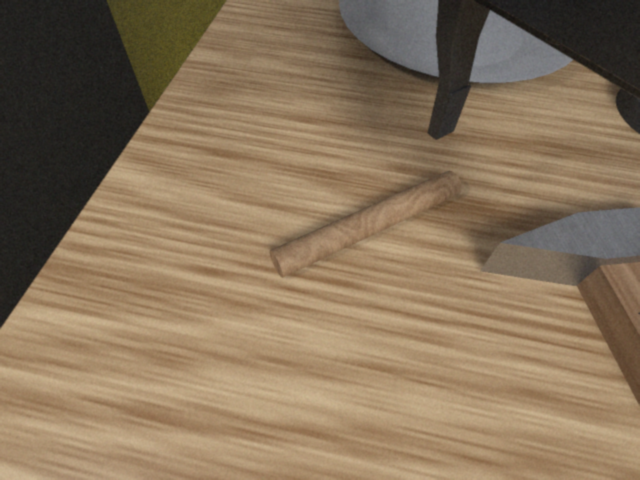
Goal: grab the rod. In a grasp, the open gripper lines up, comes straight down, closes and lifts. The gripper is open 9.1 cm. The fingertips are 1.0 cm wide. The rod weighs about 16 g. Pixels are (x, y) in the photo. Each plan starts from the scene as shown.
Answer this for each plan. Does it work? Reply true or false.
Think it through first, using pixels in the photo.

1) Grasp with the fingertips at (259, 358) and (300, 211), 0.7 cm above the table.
Way in: clear.
The fingers overlap it by 1.0 cm from their tips.
They meet a corner or a slope.
That's too steep for friction to hold.
Answer: false

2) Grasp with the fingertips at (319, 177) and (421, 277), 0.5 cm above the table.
Way in: clear.
The fingers overlap it by 1.2 cm from their tips.
Width at the pads: 1.7 cm
Once gripped, the pads press on it about 5° from head-on.
Weight: about 16 g
Center of mass: (370, 220), 0.1 cm horizontally from the middle of where it's gripped
The pads can hold that.
Answer: true

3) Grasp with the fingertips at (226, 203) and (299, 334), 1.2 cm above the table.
Way in: clear.
Between the pads: nothing. They close 0.3 cm to the side of it.
Answer: false

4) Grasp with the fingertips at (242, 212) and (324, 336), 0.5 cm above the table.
Way in: clear.
The fingers overlap it by 1.2 cm from their tips.
Width at the pads: 1.6 cm
Once gripped, the pads press on it head-on.
Weight: about 16 g
Center of mass: (370, 220), 6.0 cm horizontally from the middle of where it's gripped
The pads can hold that.
Answer: true

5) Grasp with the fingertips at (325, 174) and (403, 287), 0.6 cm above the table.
Way in: clear.
The fingers overlap it by 1.1 cm from their tips.
Width at the pads: 1.6 cm
Once gripped, the pads press on it head-on.
Weight: about 16 g
Center of mass: (370, 220), 0.6 cm horizontally from the middle of where it's gripped
The pads can hold that.
Answer: true

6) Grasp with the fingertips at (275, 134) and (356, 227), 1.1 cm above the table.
Way in: a finger hits the rod at (364, 219).
Answer: false
